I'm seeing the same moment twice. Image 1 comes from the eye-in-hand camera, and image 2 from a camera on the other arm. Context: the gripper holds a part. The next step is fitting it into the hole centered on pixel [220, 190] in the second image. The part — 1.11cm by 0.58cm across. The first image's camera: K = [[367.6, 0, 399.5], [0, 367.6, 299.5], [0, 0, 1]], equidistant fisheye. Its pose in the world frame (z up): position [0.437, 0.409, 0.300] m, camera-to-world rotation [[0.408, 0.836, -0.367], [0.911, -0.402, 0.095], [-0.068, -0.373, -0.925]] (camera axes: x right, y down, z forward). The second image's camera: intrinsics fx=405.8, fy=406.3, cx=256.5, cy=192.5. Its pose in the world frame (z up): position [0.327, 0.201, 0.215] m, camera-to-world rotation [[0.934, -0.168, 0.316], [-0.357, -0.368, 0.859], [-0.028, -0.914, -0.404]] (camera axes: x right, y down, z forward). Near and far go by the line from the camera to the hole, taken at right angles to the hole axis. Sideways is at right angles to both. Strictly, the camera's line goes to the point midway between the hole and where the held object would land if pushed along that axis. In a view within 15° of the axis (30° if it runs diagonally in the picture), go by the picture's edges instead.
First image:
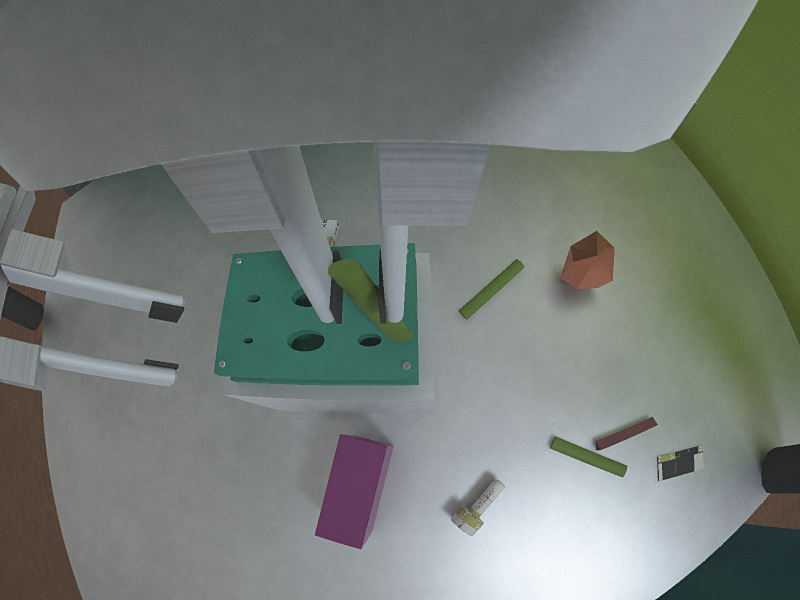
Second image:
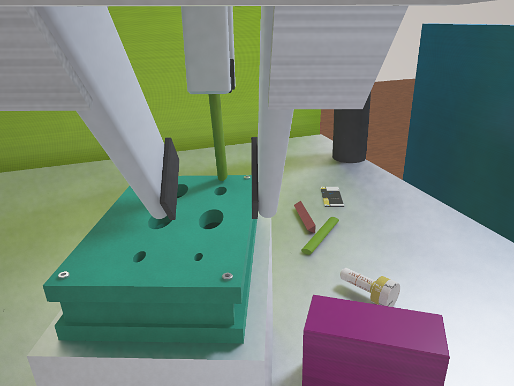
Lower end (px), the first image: (401, 336)
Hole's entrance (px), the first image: (369, 339)
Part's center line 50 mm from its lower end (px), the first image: (369, 298)
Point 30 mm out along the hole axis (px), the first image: (359, 320)
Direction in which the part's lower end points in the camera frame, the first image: [0.24, 0.37, 0.90]
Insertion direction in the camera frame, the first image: [0.07, 0.37, 0.93]
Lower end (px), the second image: (222, 175)
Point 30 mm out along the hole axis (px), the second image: (216, 139)
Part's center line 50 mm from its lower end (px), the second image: (214, 94)
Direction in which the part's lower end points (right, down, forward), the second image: [0.04, 0.83, 0.55]
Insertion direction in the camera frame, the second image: [0.03, 0.91, 0.40]
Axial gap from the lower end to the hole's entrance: 2.7 mm
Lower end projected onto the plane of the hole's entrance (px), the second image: (222, 180)
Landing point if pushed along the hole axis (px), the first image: (401, 338)
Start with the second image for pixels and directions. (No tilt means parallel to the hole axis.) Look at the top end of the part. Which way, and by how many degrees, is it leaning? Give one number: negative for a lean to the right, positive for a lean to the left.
+2°
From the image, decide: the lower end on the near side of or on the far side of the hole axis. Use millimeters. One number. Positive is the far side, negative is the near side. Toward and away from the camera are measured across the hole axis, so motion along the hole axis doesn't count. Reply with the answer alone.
16.0
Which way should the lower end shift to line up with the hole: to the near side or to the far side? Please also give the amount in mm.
Near side, 16.0 mm
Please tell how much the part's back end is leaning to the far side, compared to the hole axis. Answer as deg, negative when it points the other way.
-10
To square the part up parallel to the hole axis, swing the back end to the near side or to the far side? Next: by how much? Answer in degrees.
Far side, 10°
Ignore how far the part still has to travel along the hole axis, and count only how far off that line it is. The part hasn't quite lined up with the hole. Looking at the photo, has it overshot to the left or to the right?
It has overshot to the right.
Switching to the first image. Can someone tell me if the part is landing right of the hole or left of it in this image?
It's landing right of it.
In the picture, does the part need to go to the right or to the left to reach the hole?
It needs to go to the left.
